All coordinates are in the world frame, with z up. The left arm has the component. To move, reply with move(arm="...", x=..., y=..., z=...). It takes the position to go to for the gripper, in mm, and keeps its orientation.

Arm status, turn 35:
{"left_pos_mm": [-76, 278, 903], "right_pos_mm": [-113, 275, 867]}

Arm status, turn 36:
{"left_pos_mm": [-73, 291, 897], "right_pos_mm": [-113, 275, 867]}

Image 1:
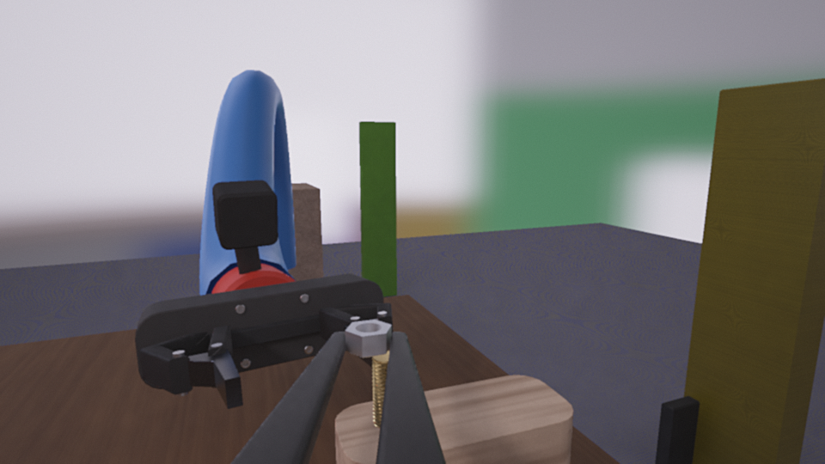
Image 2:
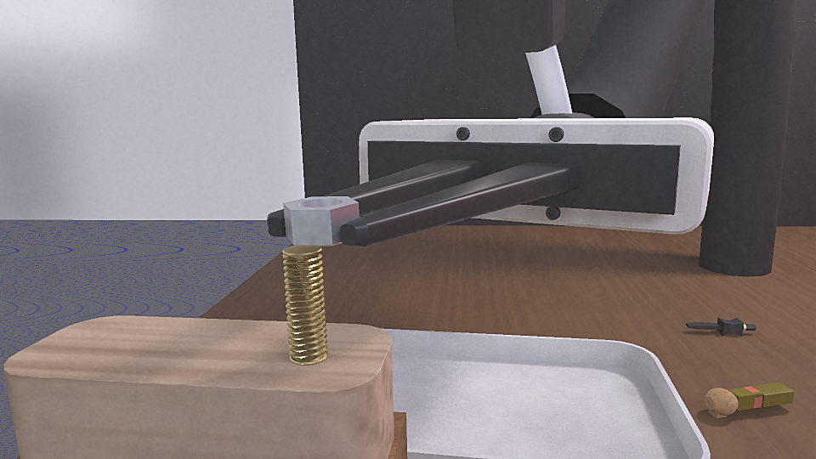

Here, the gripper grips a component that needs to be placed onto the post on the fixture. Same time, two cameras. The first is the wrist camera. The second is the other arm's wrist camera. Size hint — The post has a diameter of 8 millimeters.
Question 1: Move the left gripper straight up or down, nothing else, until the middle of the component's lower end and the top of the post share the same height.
move(arm="left", x=-73, y=291, z=894)
